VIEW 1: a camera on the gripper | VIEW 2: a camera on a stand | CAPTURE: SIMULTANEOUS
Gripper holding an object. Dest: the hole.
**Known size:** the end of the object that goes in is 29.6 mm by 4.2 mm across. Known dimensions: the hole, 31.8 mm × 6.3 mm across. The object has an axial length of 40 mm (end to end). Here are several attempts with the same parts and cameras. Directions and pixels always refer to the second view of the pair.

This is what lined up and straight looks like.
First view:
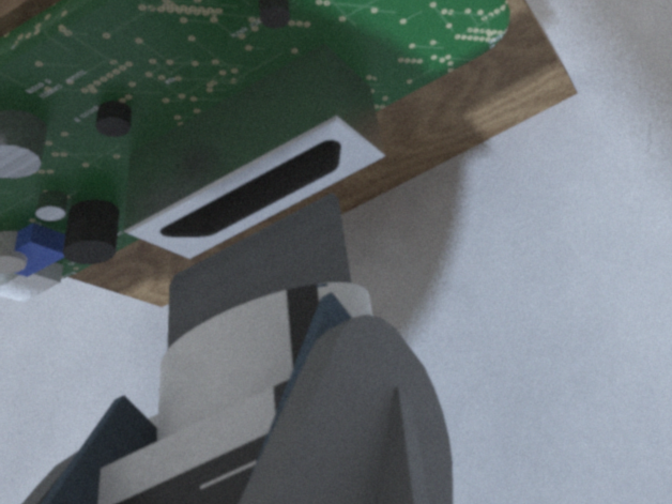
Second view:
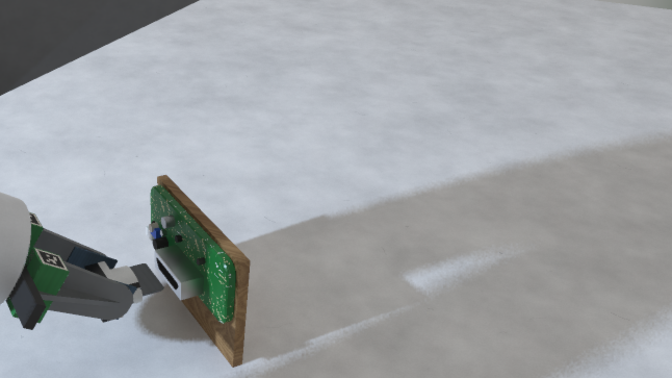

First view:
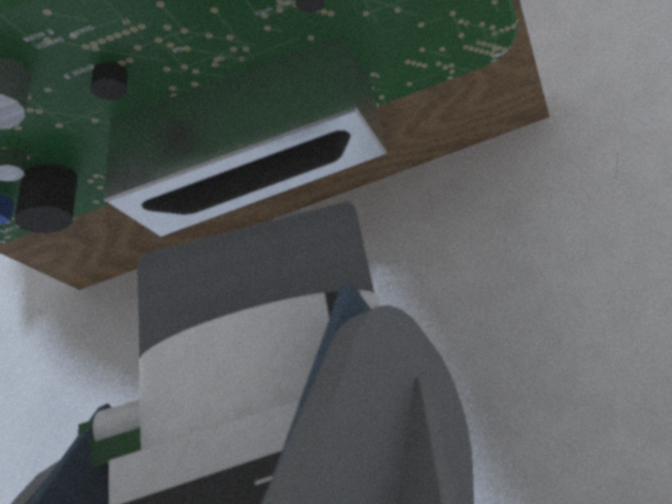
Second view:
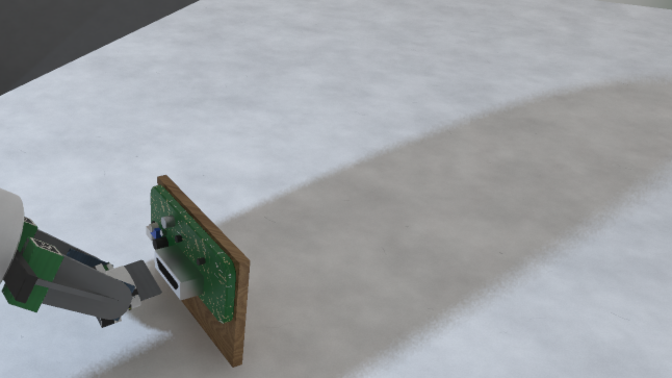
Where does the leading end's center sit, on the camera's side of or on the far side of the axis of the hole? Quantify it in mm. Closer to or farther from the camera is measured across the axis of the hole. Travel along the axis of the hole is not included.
1 mm to the far side
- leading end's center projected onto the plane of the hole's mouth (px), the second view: x=166, y=274

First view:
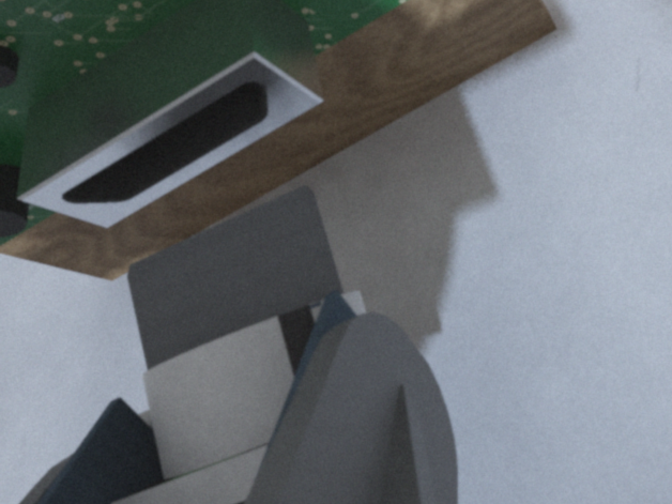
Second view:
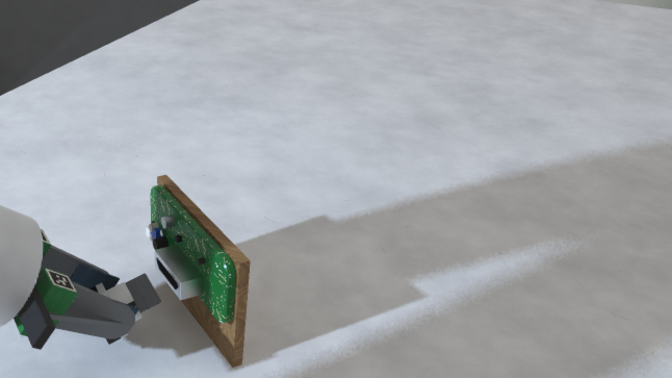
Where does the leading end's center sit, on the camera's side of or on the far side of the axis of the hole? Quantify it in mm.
5 mm to the far side
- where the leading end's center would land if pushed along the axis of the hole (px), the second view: x=166, y=285
